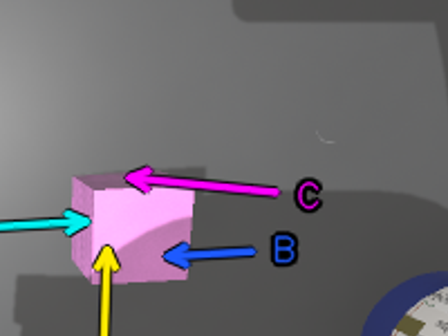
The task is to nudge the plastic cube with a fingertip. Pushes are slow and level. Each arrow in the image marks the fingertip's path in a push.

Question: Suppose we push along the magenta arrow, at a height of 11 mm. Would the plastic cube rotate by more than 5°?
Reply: Yes.
